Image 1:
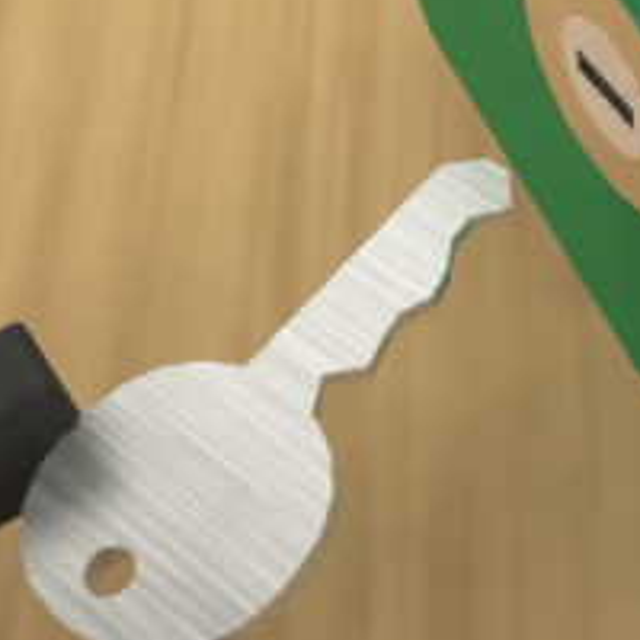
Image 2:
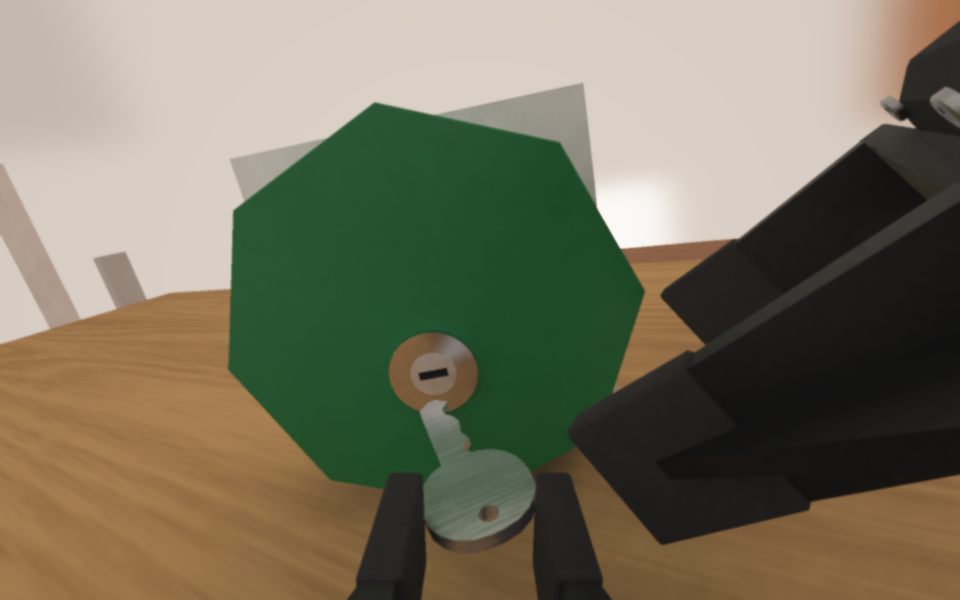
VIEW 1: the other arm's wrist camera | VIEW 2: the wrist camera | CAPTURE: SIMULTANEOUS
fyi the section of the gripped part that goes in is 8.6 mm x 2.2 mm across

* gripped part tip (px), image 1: (499,172)
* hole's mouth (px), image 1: (604,88)
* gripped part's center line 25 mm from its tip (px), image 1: (311,371)
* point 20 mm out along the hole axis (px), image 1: (416,187)
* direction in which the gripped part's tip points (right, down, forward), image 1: [0.59, -0.67, 0.46]
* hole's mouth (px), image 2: (433,374)
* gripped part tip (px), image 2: (432,404)
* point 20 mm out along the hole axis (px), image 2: (426,407)
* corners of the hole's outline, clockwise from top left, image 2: (418,372), (446,367), (448,375), (420,381)
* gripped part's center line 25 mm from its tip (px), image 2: (457,454)
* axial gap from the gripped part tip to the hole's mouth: 1.18 cm
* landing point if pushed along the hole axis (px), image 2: (436,385)
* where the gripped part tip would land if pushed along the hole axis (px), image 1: (605,115)
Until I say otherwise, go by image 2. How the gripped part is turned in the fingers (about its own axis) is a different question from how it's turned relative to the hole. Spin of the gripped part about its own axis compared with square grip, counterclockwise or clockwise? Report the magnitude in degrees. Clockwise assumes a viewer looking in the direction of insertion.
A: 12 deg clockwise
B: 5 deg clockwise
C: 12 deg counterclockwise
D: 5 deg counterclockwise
C
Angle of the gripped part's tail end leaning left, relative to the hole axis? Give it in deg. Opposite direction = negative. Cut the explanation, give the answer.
-19
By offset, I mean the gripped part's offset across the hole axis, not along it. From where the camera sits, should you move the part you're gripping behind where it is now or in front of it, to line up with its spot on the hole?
In front
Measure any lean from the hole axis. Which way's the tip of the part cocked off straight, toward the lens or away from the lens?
Away
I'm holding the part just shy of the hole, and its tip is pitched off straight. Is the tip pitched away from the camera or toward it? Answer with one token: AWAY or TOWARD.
AWAY
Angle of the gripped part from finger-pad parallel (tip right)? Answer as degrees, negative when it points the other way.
-20
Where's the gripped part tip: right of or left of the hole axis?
right
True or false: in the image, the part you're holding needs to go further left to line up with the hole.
True
